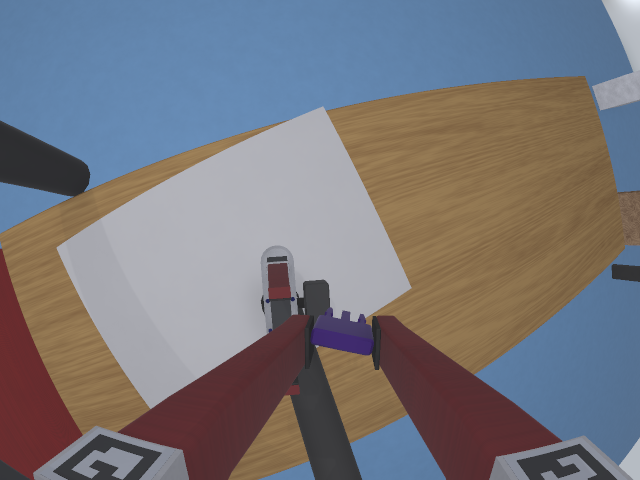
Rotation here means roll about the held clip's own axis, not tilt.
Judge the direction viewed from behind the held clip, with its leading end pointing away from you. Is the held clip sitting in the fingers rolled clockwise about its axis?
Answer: Yes
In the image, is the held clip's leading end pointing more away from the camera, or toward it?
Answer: Away
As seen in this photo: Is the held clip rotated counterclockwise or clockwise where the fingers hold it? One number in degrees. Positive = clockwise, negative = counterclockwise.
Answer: 11.0
